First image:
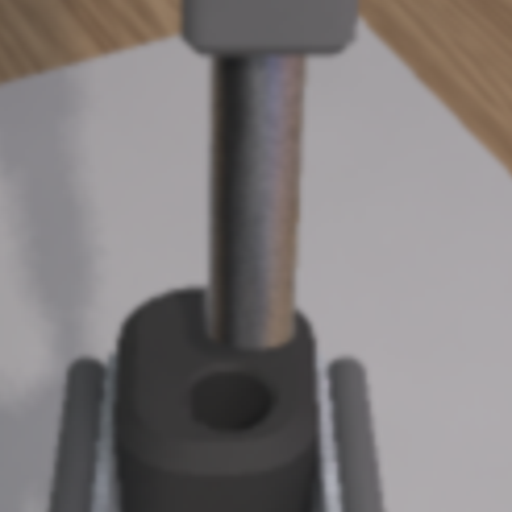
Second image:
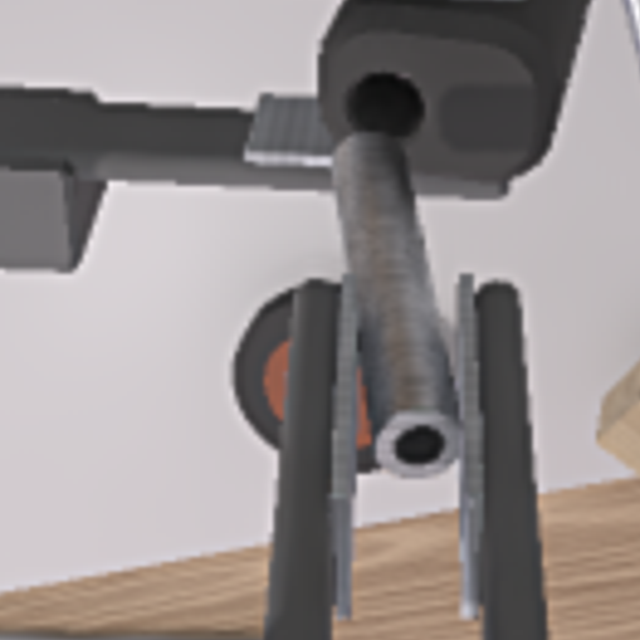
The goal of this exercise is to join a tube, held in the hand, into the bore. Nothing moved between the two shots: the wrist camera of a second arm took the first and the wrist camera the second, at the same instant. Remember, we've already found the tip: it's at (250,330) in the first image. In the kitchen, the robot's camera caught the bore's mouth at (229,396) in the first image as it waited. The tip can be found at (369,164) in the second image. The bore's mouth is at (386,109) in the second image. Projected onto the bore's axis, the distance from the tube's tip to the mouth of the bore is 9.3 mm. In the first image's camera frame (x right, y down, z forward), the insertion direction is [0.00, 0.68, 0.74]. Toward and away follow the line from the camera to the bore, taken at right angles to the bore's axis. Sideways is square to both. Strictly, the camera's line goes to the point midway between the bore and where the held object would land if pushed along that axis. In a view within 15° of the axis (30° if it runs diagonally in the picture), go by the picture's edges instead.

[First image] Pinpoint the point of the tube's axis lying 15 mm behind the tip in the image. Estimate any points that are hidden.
(254,185)
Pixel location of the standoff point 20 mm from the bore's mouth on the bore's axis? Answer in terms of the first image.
(230,247)
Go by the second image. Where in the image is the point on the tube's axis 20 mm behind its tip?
(387,267)
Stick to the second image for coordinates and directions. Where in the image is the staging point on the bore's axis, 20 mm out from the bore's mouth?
(347,199)
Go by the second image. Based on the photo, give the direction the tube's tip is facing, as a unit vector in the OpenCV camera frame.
[-0.15, -0.63, 0.77]
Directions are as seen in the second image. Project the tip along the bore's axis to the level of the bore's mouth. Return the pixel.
(386,124)
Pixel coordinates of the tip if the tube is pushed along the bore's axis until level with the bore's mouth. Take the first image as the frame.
(248,396)
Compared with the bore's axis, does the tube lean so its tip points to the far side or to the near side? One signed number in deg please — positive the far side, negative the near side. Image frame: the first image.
-18
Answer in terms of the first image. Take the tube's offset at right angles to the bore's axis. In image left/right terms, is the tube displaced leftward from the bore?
No
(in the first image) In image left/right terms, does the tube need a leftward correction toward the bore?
Yes
